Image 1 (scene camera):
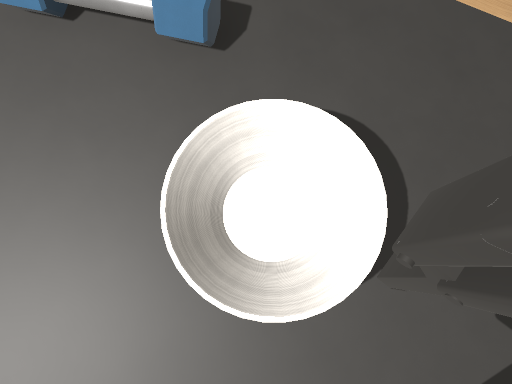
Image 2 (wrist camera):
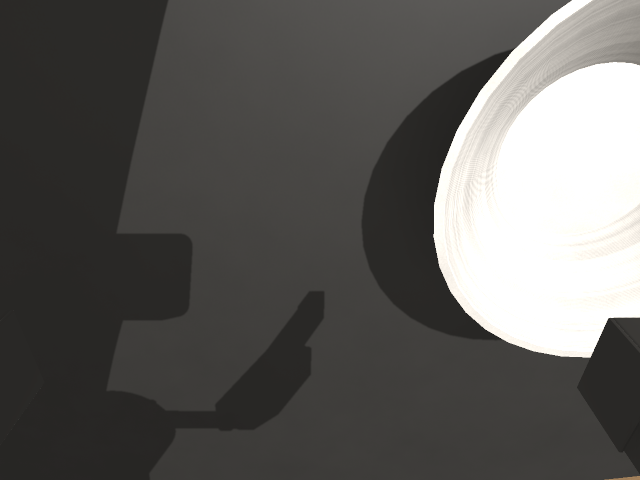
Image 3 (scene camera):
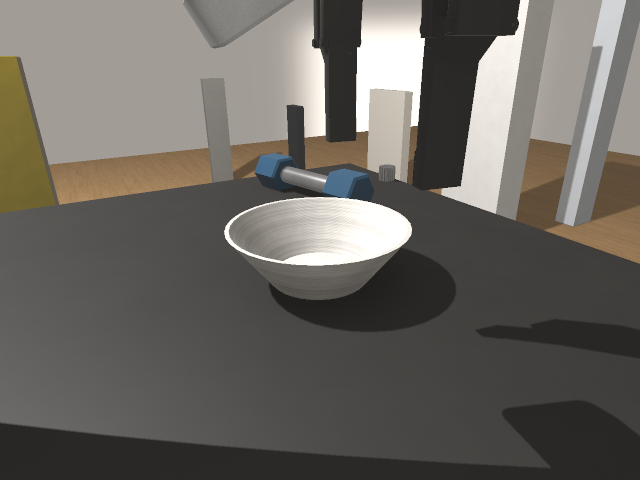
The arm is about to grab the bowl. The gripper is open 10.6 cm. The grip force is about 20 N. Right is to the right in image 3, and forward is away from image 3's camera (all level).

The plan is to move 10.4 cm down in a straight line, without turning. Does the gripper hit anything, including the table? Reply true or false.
true
